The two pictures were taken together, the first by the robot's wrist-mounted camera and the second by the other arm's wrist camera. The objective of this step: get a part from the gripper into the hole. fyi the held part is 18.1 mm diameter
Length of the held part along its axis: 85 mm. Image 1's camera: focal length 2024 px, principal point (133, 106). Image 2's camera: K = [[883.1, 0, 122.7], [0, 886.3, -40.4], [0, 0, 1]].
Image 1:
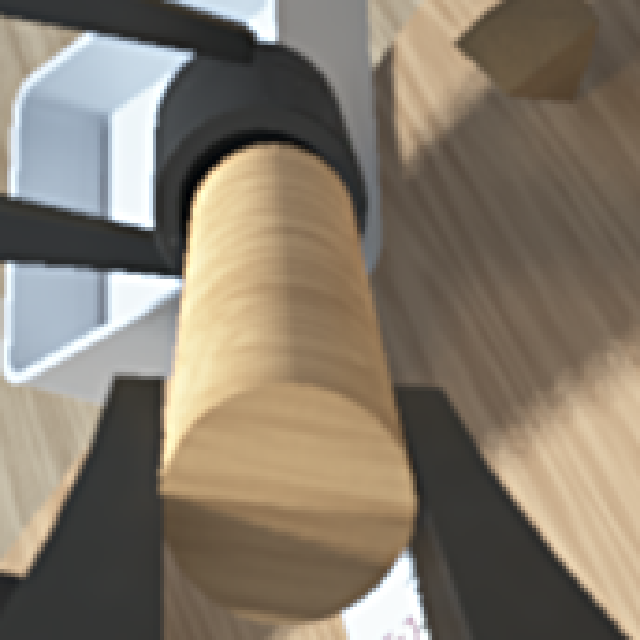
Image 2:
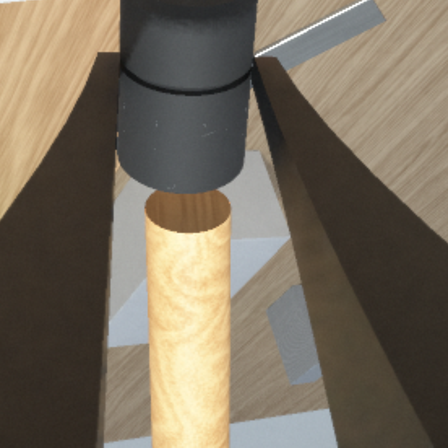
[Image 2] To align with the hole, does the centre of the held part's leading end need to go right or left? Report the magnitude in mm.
left, 2.1 mm
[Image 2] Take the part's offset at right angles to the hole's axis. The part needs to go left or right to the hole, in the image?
Left
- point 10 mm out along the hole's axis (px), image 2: (178, 196)
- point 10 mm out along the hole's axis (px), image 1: (262, 233)
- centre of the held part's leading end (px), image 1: (273, 224)
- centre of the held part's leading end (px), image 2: (187, 206)
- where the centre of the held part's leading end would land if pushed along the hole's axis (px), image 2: (190, 154)
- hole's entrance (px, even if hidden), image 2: (180, 156)
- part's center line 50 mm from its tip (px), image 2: (190, 394)
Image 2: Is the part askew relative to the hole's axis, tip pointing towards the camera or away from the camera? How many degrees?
away, 3°
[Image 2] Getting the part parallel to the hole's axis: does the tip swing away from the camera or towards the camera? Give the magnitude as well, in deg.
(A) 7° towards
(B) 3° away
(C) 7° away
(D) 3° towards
D
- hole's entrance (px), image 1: (259, 208)
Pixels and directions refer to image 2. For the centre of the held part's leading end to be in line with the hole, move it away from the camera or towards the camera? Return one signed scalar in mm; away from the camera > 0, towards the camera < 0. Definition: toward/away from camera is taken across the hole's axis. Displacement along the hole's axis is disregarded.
-0.8
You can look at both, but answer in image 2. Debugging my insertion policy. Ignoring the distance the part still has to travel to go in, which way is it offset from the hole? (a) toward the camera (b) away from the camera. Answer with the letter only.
b
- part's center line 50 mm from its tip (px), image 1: (279, 357)
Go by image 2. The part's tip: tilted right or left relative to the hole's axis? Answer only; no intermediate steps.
left
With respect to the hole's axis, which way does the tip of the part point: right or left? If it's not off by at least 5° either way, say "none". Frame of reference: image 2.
none
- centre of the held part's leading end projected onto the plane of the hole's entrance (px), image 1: (267, 192)
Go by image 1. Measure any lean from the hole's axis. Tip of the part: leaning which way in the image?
Right
